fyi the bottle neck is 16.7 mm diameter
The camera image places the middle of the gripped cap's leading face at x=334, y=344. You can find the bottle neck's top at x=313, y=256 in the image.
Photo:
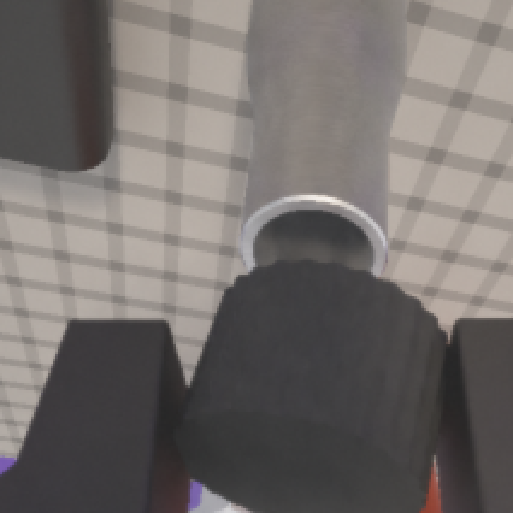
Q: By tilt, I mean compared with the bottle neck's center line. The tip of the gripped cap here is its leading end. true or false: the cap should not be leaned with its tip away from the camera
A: false
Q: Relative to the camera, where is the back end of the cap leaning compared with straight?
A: Away from the camera
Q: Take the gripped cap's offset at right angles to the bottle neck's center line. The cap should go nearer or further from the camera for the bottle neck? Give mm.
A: Further, 3.3 mm.
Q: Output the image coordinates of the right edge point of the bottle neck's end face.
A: x=387, y=262
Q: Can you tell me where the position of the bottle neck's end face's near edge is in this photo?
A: x=315, y=197
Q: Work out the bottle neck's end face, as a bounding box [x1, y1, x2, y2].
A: [238, 197, 387, 305]
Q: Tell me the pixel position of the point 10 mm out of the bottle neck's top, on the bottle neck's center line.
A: x=309, y=328
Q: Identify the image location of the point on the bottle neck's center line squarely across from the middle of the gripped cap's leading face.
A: x=306, y=361
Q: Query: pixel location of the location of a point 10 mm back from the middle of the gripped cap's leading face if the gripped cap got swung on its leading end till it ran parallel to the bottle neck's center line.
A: x=330, y=431
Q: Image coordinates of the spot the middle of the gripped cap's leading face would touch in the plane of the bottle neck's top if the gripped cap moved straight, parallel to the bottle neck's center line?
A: x=339, y=236
